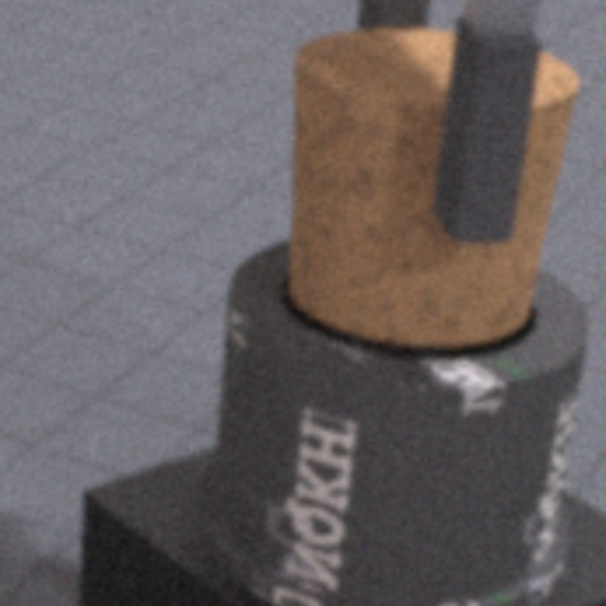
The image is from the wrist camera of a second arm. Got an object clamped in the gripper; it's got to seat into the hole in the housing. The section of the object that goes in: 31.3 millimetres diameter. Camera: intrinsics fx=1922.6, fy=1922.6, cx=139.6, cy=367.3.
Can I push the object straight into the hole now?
No. Swing the object's top 2° nearer to the camera, pivoting on its bottom. Then guide it straight in.
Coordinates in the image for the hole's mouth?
(408, 301)
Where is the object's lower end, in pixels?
(408, 295)
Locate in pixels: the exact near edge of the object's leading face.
(402, 343)
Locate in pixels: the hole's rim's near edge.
(400, 358)
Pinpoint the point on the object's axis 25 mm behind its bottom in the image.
(431, 101)
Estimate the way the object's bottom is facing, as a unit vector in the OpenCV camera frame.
[-0.05, 0.90, 0.43]
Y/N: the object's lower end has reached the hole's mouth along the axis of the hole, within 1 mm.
Yes
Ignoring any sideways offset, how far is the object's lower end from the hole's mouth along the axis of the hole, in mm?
0.8 mm
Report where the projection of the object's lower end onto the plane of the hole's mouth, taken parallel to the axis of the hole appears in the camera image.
(407, 301)
